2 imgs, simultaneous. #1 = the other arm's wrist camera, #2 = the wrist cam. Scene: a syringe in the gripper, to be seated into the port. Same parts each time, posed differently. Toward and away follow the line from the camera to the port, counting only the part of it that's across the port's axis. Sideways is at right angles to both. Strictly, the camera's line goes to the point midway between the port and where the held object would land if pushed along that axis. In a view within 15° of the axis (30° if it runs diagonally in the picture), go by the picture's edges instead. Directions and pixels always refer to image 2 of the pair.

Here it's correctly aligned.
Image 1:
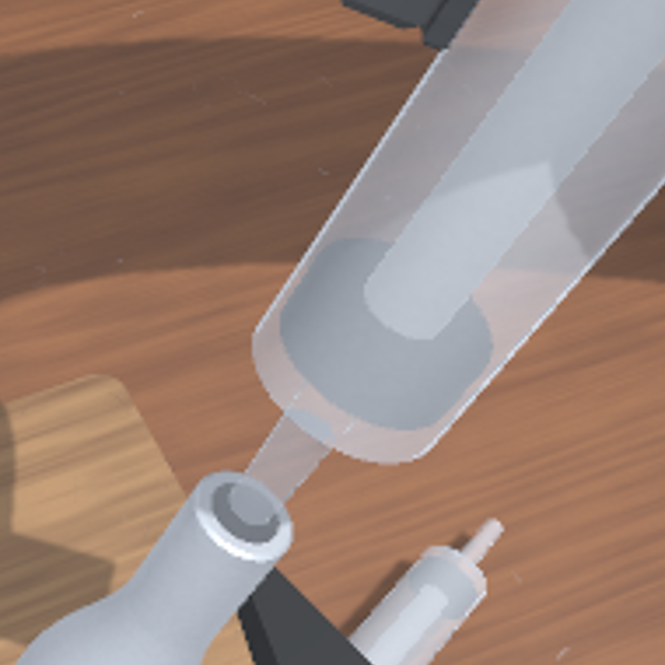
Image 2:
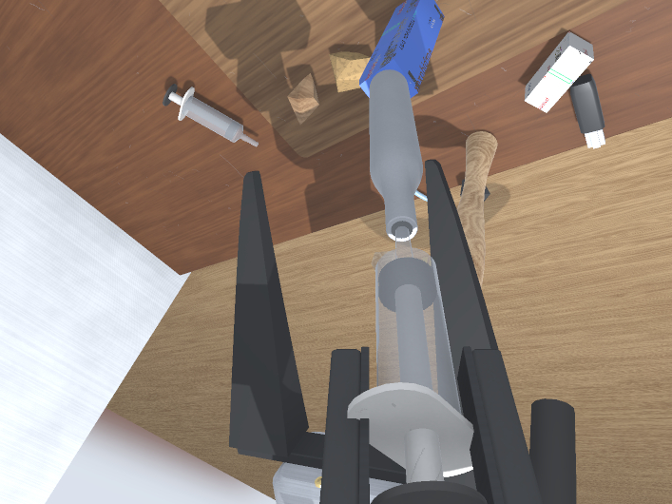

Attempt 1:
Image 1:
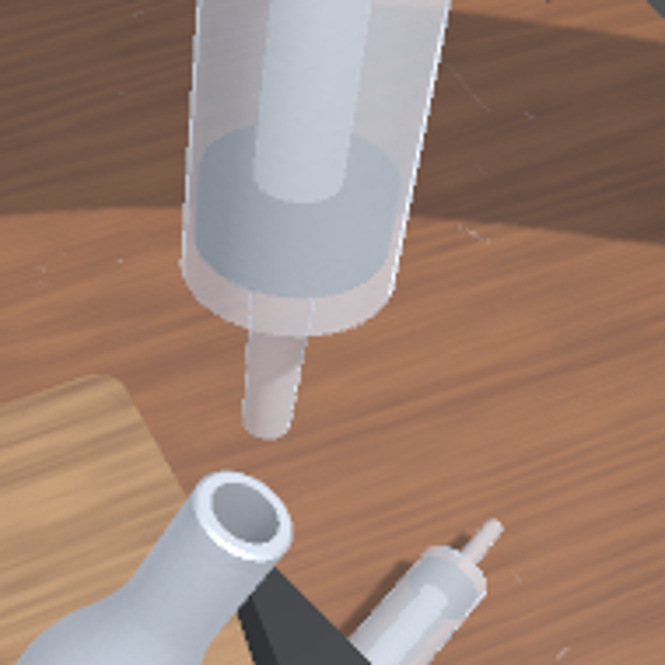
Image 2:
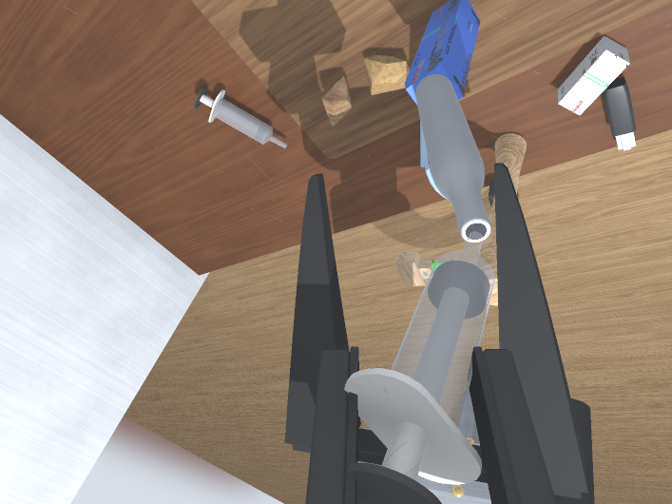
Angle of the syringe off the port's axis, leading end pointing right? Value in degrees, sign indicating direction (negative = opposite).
20

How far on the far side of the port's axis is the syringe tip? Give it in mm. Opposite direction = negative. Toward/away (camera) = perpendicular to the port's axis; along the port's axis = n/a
-4

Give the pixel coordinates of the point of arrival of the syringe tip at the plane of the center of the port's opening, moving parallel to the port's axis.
[471, 221]

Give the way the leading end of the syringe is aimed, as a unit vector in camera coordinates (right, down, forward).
[0.35, -0.57, 0.74]

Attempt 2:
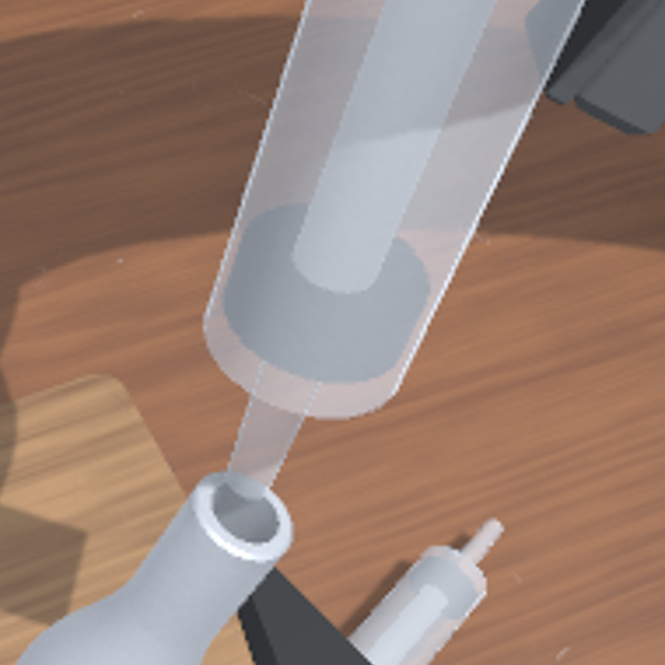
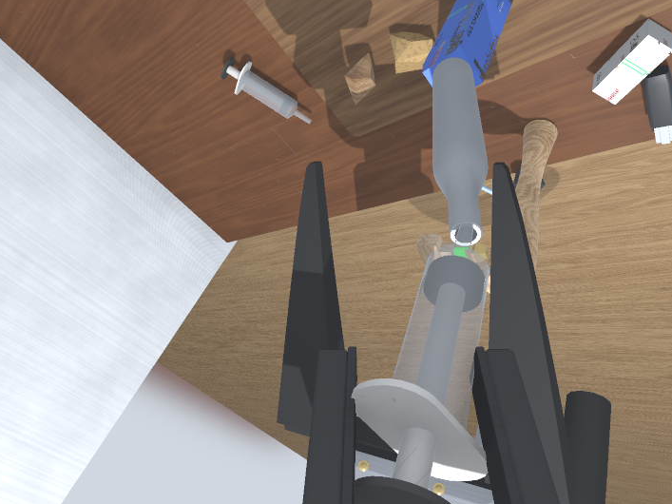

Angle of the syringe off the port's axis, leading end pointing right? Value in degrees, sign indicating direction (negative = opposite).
11

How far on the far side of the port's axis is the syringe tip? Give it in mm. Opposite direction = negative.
-3

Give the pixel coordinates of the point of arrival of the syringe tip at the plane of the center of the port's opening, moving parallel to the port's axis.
[466, 226]

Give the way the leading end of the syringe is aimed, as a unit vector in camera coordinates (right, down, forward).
[0.29, -0.63, 0.72]

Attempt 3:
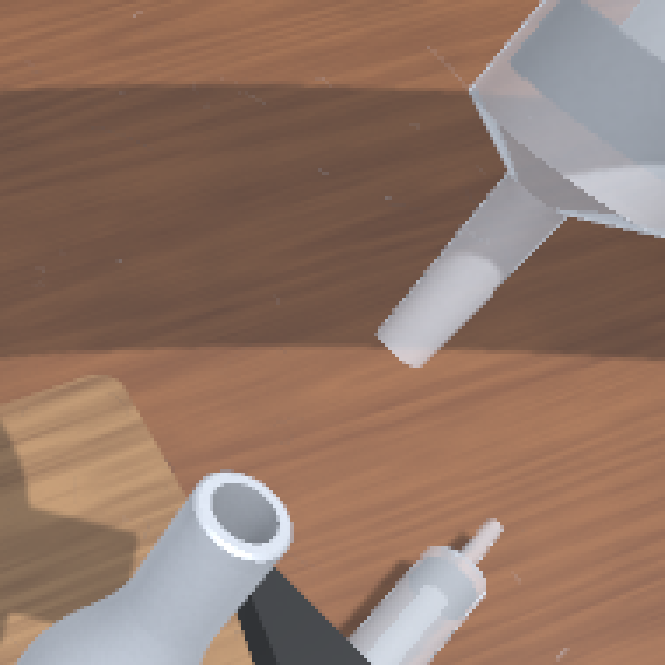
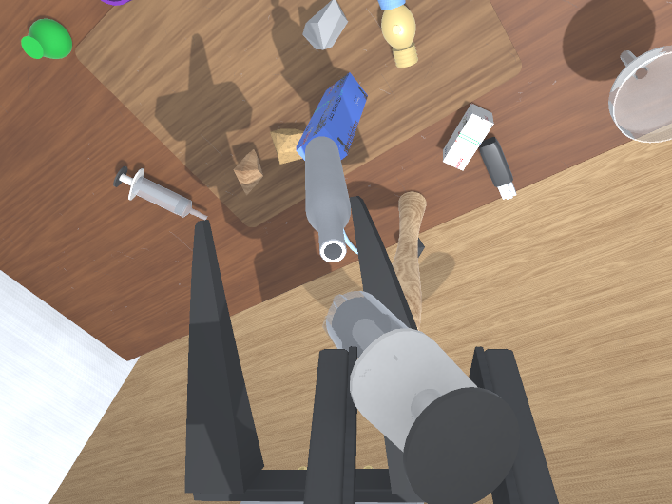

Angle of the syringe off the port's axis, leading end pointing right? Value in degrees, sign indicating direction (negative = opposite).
-12

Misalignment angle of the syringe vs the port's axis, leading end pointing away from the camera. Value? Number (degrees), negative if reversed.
16

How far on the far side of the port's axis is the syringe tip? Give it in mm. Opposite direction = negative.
3

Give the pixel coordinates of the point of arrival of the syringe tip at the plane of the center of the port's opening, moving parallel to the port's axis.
[334, 259]

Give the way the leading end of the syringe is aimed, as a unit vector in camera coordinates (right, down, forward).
[-0.31, -0.17, 0.94]
